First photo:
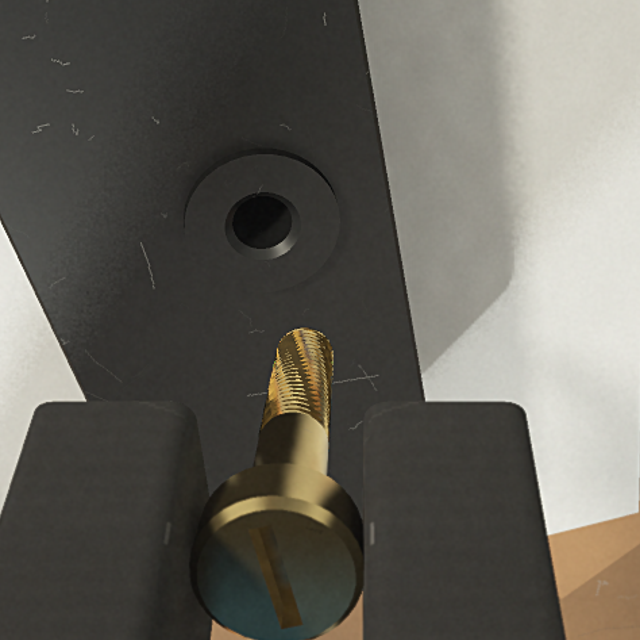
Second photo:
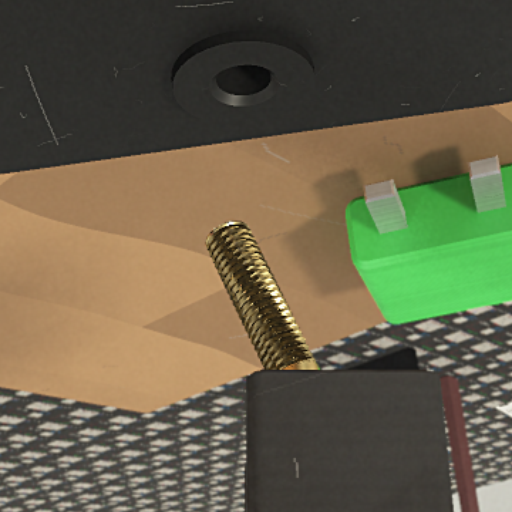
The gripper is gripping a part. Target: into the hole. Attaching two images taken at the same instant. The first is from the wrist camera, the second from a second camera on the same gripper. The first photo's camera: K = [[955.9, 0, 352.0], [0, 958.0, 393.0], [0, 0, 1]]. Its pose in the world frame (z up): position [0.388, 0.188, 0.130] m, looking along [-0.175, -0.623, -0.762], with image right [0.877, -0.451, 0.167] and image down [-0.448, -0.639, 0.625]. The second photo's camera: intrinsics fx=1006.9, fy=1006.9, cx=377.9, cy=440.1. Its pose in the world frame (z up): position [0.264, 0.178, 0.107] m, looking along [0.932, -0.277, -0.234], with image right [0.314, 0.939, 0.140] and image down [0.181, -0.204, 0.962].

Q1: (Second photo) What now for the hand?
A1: Tilt the part's tail end 17° left and 8° away from the camera, pivoting on its tip. Move the part 4.3 mm right and 1.9 mm toward the camera. Then guide it straight in.
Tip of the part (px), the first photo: (304, 353)
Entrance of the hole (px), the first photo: (263, 227)
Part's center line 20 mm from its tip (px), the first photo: (294, 439)
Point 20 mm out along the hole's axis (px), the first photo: (282, 326)
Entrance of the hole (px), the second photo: (244, 86)
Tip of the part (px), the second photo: (227, 235)
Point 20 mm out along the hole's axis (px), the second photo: (262, 231)
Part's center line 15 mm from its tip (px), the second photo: (275, 334)
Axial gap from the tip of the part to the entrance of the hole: 19.2 mm
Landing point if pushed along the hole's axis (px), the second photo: (211, 97)
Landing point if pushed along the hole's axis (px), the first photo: (284, 256)

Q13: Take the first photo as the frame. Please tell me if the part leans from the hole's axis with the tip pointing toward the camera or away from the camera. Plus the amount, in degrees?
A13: Away, 17°

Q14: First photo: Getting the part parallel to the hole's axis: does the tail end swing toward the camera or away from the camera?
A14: Away
